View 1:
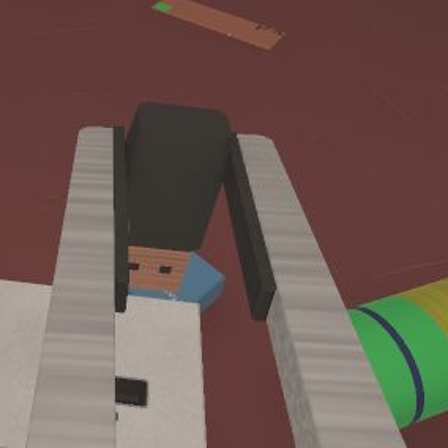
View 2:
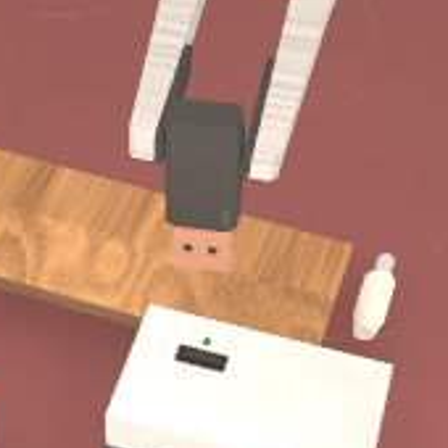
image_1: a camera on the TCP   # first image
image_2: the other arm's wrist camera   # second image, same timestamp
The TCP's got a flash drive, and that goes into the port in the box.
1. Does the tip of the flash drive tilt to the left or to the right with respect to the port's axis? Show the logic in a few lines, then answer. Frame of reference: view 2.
Tip at (202, 262)
30 mm back along its center line: (204, 137)
If it were straight, that would be at (217, 140)
The difference has a component of 12.5 px to the left
At about 5.51 px/mm, that's 12.5 / 5.51 = 2.3 mm
Its back end leans asin(2.3 / 30) = 4° that way, so its tip points to the right
So: Right

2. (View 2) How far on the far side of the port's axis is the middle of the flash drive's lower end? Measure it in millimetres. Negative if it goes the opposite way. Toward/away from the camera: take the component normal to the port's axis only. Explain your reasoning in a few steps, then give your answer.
View 2: tip at (202, 262), port at (201, 358)
View 1: tip at (142, 278), port at (115, 389)
Let g be the gap along the axis, d the offset away from view 2's camera, and s the offset to the right in view 2
s ≈ -2.7 mm
In view 2 it looks 19.9 mm out along the axis: 0.63 g + 0.78 d + 0.01 s = 19.9
In view 1 it looks 17.5 mm out along the axis: 0.5 g - 0.85 d - 0.18 s = 17.5
Solving: g = 32.6 mm, d = -0.8 mm
So: -0.8

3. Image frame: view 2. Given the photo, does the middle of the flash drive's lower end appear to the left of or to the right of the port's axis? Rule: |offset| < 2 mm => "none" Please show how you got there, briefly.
Tip at (202, 262), port at (201, 358)
Gap along the axis ≈ 32.8 mm
Pushed straight in, it lands at (190, 359)
Its miss has a component of 11.0 px to the left
Scale that way ≈ 4.03 px/mm
Offset = 11.0 / 4.03 = 2.7 mm
So: Left

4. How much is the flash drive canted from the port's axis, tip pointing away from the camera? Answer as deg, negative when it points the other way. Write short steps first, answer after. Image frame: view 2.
If it were straight, the flash drive would be seen about 45° from end-on
It's seen about 46° from end-on
Its back end leans 46 - 45 = 1° further from the camera, so its tip points nearer to the camera
So: -1

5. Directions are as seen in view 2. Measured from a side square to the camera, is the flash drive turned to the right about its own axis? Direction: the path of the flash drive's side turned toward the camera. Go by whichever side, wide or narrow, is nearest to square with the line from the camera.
No

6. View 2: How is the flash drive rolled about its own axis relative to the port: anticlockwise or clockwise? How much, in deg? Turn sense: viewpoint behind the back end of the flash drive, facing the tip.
4° anticlockwise

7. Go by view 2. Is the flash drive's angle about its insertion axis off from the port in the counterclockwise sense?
Yes.
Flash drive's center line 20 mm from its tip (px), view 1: (164, 195)
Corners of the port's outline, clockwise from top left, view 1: (84, 373), (147, 381), (146, 406), (82, 398)
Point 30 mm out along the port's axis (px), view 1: (126, 293)
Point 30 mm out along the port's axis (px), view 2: (213, 270)
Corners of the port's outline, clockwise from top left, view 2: (179, 344), (228, 356), (223, 372), (174, 359)
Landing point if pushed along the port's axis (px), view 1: (128, 385)

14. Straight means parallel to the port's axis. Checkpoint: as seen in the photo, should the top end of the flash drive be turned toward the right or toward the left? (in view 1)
left

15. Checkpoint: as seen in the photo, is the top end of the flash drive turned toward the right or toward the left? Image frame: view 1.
right
